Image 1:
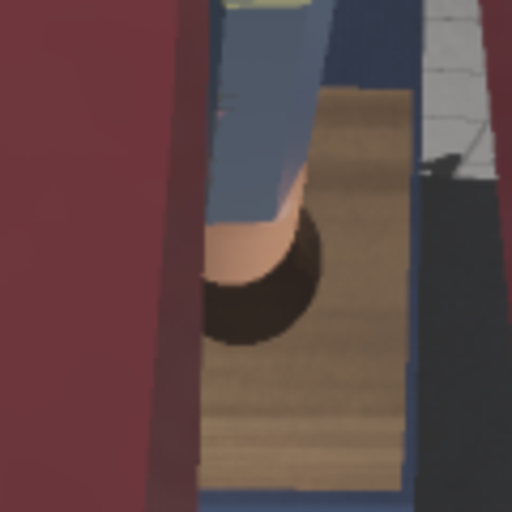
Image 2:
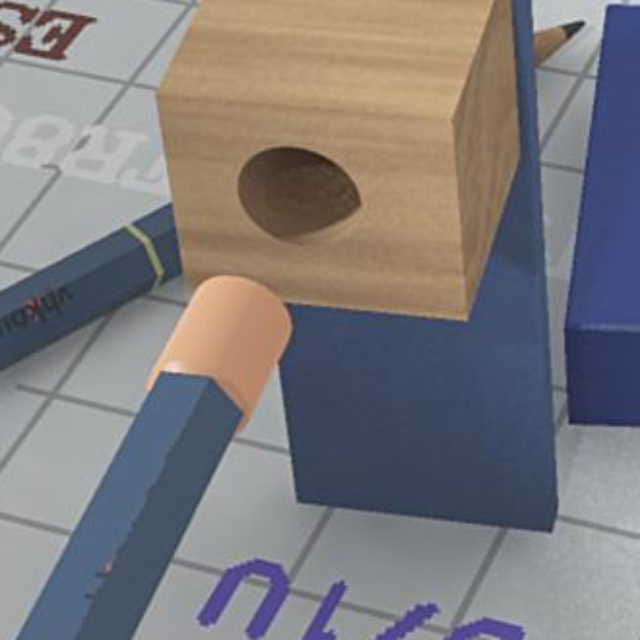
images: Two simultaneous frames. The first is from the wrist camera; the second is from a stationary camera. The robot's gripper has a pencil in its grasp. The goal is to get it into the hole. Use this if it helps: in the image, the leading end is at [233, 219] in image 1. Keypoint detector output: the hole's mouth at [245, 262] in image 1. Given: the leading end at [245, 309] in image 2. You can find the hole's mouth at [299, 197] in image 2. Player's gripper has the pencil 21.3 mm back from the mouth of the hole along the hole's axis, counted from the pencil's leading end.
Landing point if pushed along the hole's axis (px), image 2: [298, 180]
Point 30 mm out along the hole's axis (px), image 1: [233, 157]
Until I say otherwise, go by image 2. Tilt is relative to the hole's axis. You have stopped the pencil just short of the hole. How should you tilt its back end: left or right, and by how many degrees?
Right, 3.6°
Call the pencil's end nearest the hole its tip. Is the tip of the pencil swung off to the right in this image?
Yes.
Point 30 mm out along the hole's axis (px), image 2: [222, 383]
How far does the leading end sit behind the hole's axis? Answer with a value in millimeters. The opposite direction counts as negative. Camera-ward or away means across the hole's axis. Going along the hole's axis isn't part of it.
-2.3
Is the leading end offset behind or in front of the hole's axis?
In front
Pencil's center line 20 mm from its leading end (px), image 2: [175, 444]
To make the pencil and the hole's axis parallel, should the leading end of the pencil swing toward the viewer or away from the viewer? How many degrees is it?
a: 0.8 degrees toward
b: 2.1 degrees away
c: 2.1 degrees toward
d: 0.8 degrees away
b
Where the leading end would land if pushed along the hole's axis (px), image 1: [241, 290]
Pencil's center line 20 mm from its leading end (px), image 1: [242, 141]
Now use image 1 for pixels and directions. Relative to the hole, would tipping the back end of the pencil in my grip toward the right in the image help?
No
